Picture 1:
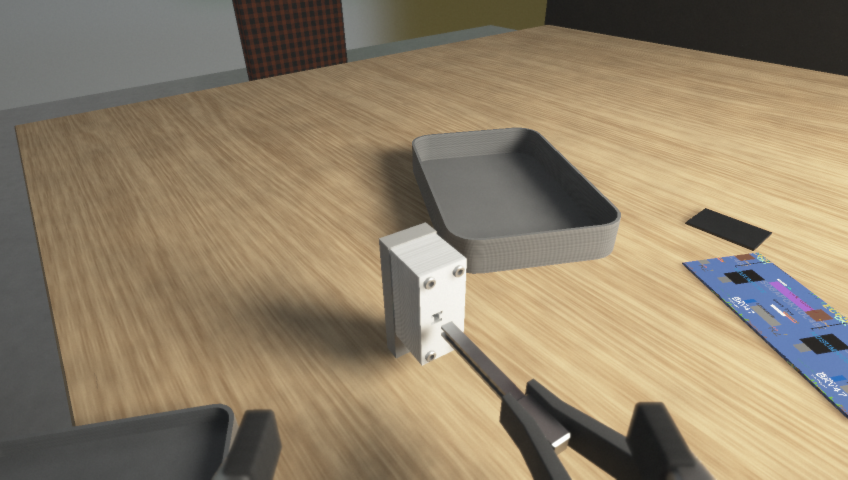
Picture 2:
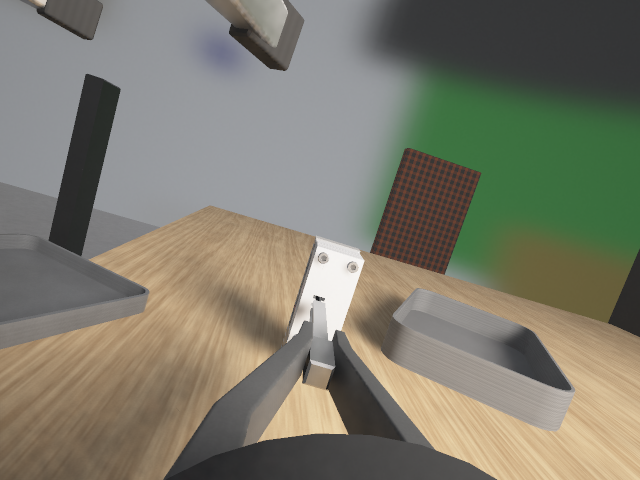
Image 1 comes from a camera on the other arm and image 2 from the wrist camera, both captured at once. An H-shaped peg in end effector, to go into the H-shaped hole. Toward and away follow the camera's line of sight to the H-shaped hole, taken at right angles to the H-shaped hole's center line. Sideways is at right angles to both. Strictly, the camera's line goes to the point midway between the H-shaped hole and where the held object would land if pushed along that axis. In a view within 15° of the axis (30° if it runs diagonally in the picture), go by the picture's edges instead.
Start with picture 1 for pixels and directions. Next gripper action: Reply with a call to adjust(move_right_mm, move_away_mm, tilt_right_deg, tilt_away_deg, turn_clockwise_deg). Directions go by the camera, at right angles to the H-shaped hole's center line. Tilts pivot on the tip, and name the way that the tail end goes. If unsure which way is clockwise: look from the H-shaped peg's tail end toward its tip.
adjust(0.1, 0.0, 0, 0, 0)

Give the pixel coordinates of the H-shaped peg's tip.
(446, 328)

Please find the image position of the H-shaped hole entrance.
(436, 318)

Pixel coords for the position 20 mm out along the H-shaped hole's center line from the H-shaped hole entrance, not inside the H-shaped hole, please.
(458, 340)

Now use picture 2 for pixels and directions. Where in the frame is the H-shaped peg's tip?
(317, 306)

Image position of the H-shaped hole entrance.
(317, 302)

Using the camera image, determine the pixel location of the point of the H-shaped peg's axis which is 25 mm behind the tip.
(317, 321)

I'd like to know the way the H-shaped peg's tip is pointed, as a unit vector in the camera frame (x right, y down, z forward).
[-0.01, -0.14, 0.99]

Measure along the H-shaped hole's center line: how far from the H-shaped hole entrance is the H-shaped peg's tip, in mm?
9.3 mm

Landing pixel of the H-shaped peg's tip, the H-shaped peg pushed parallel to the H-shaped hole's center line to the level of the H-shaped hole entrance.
(317, 302)

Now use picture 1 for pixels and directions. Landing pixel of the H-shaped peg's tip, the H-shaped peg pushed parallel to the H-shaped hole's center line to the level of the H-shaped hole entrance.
(436, 318)
